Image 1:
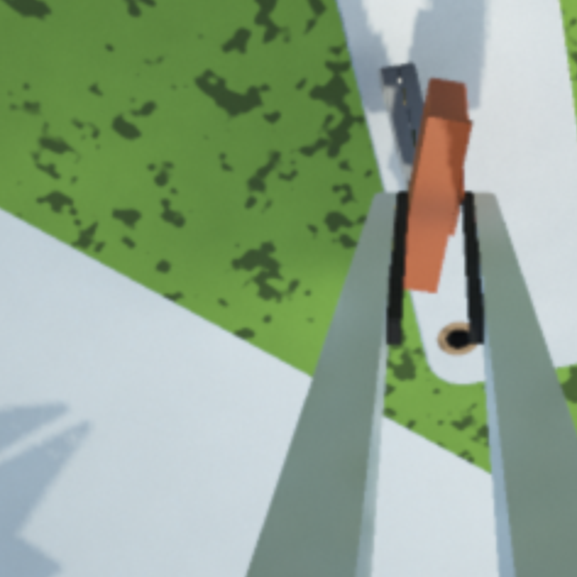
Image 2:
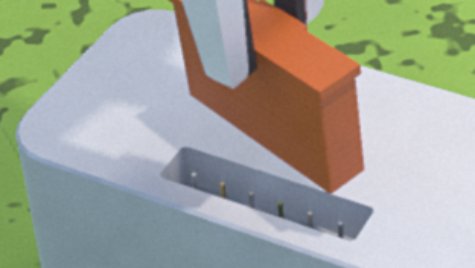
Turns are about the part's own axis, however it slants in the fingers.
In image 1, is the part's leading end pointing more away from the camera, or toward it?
Away
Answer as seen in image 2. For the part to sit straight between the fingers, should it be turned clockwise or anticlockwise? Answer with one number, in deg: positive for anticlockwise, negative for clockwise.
+10
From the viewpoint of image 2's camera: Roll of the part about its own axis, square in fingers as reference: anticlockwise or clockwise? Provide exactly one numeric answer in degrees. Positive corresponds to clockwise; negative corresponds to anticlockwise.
+10
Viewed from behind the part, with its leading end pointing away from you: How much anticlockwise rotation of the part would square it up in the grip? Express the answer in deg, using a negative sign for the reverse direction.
+10
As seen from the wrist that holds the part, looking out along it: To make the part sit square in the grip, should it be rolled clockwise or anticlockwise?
Anticlockwise
